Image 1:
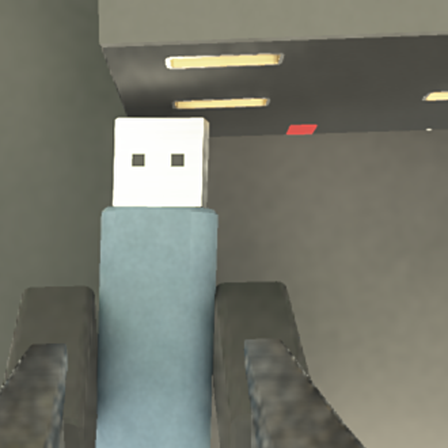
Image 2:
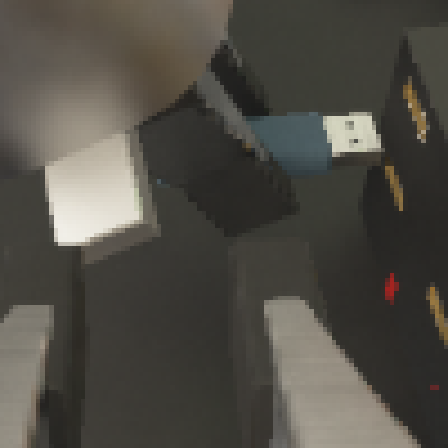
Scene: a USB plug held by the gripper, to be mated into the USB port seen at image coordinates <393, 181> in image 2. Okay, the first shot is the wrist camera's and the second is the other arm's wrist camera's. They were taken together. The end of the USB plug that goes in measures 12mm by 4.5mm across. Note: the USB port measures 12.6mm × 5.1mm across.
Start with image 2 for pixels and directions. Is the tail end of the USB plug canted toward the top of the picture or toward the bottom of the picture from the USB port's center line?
Up
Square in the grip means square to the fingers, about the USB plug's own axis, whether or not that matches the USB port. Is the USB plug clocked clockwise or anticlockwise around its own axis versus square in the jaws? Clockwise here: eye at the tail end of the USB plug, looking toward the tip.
Anticlockwise
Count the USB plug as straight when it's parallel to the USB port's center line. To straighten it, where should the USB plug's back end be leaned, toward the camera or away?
It should be leaned toward the camera.
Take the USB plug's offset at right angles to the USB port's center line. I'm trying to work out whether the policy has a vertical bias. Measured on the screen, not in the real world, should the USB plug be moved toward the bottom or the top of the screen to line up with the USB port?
Bottom
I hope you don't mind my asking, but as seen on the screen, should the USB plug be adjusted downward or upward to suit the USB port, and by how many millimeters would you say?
Downward, 10.3 mm
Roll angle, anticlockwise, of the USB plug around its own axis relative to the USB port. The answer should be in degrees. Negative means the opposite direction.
10
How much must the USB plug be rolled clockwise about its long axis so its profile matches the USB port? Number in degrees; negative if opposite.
10
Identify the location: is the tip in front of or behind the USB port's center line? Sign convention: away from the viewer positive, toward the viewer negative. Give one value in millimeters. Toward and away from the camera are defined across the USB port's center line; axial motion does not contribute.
-1.2
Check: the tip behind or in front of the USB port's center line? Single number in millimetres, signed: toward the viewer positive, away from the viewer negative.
1.2
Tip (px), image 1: [162, 119]
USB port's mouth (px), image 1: [220, 103]
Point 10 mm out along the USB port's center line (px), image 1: [222, 175]
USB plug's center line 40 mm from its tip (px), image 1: [153, 417]
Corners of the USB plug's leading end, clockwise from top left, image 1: [115, 117], [203, 116], [209, 122], [123, 122]
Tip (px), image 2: [375, 138]
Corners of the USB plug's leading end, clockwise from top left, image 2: [370, 112], [383, 149], [381, 163], [368, 127]
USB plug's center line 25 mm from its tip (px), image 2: [267, 148]
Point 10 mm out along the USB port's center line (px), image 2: [352, 187]
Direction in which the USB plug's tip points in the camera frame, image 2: [0.99, -0.12, 0.05]
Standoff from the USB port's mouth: 3.1 mm
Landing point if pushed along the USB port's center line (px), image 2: [388, 136]
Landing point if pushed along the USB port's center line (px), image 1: [162, 96]
